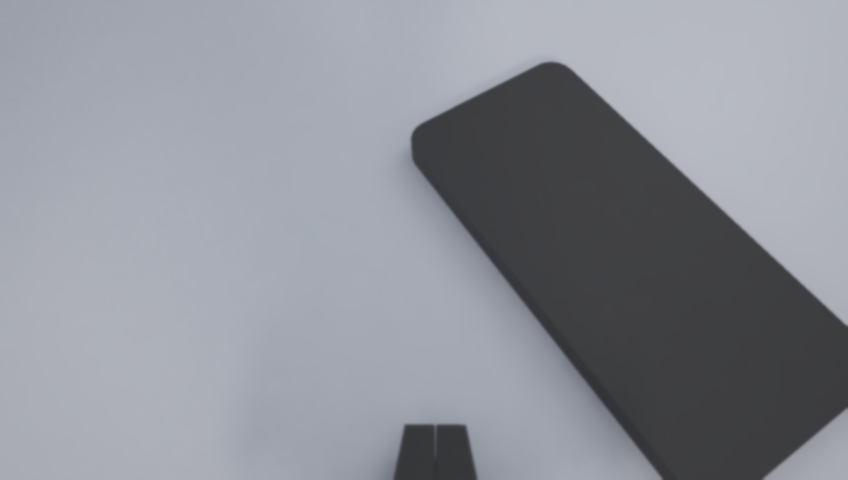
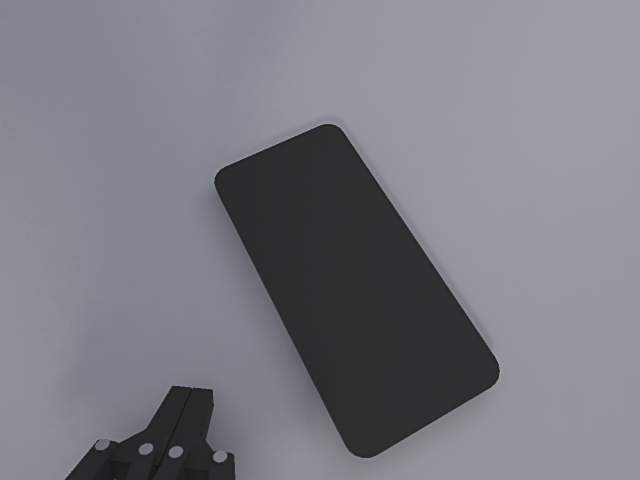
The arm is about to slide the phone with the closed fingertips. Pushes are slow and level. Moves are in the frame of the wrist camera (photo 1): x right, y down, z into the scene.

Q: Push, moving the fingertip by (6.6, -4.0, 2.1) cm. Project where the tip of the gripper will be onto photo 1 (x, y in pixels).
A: (649, 282)

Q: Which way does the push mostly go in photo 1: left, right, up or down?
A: right

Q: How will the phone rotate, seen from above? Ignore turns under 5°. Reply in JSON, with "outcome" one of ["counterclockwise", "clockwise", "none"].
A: {"outcome": "counterclockwise"}

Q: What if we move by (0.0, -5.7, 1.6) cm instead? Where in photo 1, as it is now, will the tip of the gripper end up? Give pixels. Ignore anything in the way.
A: (434, 227)
